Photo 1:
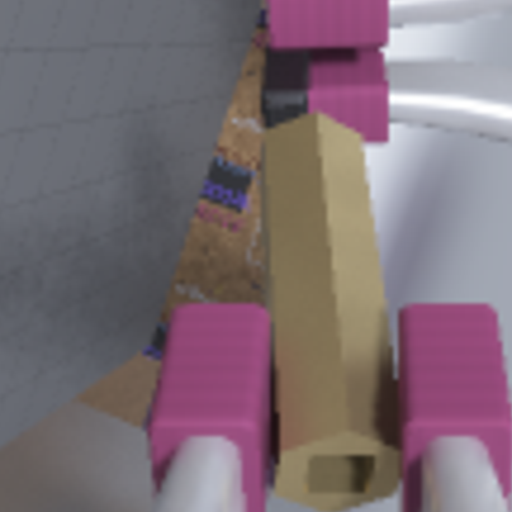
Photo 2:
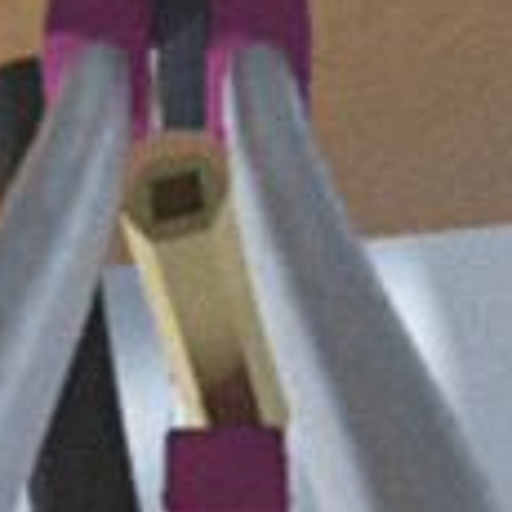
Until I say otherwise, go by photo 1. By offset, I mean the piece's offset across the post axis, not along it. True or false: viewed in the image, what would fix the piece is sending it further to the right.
False
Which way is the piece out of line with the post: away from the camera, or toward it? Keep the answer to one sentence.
It is out of line toward the camera.
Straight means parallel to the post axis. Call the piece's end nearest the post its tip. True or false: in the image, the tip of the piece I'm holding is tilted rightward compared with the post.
False
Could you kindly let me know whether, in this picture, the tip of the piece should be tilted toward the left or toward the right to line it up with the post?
The tip should be tilted toward the right.
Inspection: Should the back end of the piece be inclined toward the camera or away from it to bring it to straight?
The back end should be inclined 10.7° toward the camera.
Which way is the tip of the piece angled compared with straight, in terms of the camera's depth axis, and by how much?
Toward the camera, 10.7°
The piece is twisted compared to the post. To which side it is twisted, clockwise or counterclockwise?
Clockwise
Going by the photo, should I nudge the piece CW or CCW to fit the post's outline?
Nudge it 7.9° CCW.
